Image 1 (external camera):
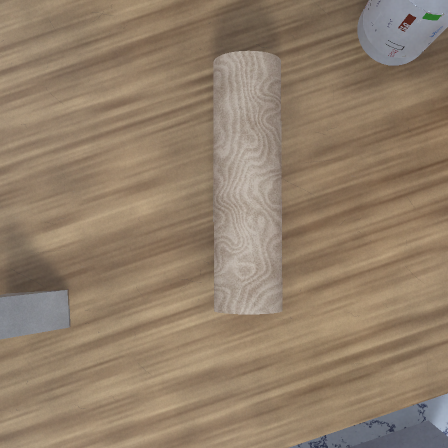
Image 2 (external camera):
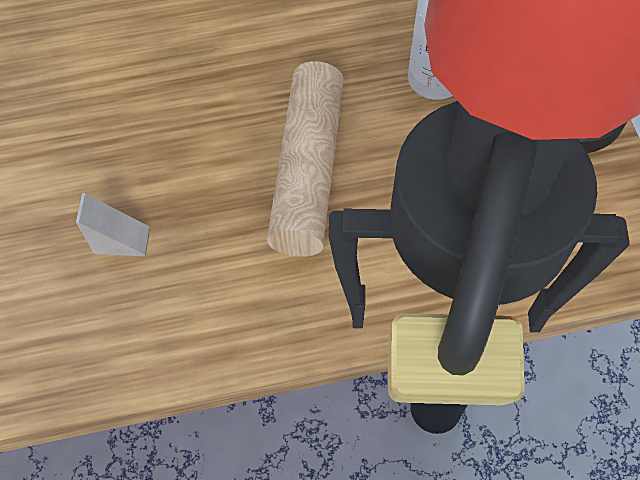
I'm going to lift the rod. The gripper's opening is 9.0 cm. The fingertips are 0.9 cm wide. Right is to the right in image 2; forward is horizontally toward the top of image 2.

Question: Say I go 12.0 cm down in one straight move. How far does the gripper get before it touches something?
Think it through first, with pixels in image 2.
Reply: Path of the gripper's tip: (445, 320) to (422, 385)
Height above the table: 11.5 cm to -0.5 cm
After 11.5 cm, a finger hits the table at (348, 373).
Answer: About 11.5 cm
